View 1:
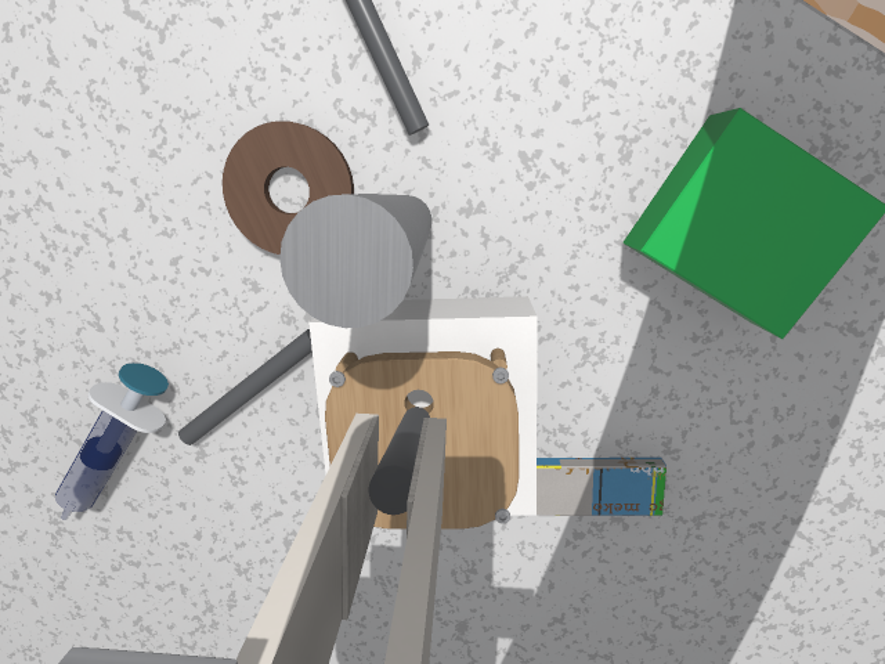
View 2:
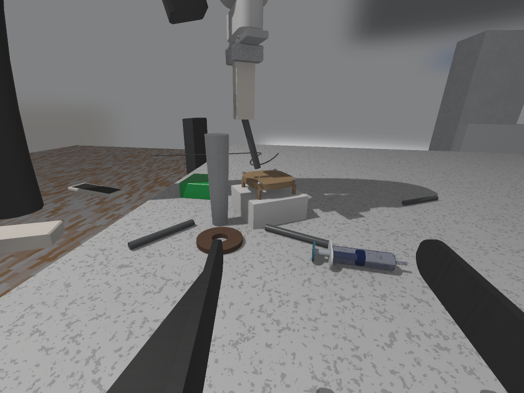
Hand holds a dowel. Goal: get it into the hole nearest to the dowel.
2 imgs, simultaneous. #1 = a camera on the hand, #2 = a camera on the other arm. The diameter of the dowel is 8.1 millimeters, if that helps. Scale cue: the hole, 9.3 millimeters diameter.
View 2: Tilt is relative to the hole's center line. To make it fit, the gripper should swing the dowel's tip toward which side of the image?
Left
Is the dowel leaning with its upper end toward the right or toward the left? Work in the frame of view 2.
Its upper end is leaning toward the left.
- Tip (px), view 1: [416, 420]
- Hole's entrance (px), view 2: [257, 177]
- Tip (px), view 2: [257, 167]
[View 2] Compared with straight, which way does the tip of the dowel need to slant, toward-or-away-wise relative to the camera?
Toward the camera
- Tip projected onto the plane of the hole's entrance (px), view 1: [420, 404]
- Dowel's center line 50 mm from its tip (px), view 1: [403, 459]
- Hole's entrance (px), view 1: [419, 403]
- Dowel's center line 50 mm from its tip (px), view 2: [247, 128]
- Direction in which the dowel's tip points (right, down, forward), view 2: [0.25, 0.89, 0.39]
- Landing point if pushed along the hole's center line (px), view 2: [257, 177]
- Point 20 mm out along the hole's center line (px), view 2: [257, 161]
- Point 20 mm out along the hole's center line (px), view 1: [412, 431]
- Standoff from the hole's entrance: 0.0120 m
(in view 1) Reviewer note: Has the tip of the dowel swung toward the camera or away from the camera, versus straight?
The tip has swung 16° away from the camera.
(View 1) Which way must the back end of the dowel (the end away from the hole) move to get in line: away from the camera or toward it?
Away from the camera
